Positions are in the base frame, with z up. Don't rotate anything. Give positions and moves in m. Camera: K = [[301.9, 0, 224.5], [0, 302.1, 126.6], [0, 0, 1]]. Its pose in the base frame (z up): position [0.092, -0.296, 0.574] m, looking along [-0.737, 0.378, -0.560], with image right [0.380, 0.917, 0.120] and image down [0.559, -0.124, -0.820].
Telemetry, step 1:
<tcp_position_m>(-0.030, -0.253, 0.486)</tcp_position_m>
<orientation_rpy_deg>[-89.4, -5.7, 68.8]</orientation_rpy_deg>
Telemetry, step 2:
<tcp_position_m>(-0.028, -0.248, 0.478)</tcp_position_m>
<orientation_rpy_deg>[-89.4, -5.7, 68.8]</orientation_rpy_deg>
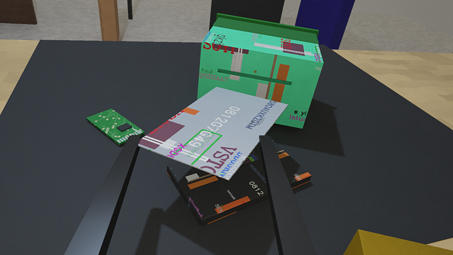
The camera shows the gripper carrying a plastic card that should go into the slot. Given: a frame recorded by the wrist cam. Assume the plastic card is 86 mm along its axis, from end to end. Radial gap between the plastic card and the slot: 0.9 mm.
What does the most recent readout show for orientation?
[-89.4, -5.7, 68.8]
